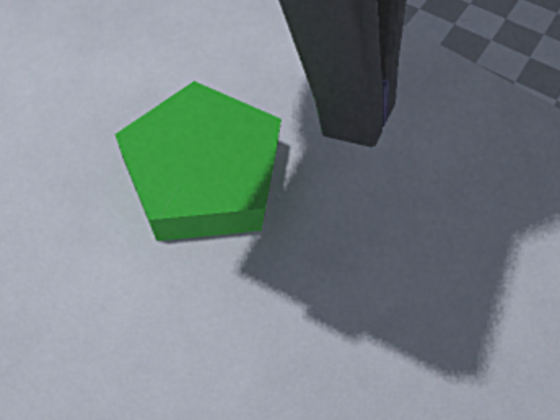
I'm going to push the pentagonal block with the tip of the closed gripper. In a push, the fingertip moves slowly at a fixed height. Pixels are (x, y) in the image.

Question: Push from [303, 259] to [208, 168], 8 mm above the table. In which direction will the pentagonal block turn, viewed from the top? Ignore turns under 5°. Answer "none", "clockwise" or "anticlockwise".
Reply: none
